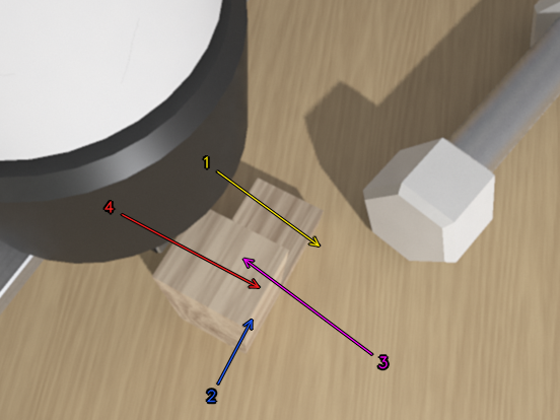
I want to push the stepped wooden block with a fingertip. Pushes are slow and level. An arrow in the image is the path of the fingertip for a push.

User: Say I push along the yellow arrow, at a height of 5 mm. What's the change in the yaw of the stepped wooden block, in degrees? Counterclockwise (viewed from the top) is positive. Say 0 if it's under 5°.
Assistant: -53
